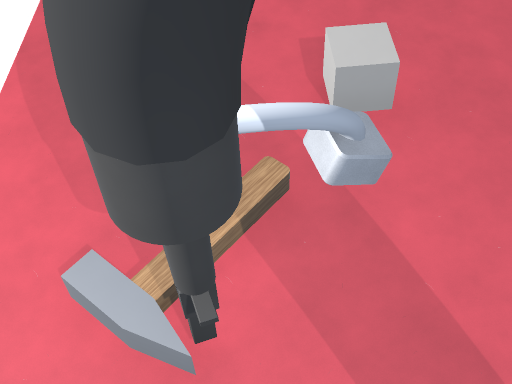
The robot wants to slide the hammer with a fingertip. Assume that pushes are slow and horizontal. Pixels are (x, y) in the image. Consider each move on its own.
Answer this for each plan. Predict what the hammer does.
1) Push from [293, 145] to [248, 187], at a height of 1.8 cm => It slides along with almost no turn.
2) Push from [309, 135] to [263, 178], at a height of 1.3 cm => It slides along with almost no turn.
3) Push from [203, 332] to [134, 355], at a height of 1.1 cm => It slides, and turns clockwise by about 35° (seen from above).
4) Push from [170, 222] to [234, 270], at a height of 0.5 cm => It slides, and turns clockwise by about 35° (seen from above).
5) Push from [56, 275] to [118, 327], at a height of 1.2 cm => It slides, and turns counterclockwise by about 30° (seen from above).
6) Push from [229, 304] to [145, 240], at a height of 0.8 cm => It slides, and turns counterclockwise by about 50° (seen from above).
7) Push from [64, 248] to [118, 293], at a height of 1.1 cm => It slides along with almost no turn.
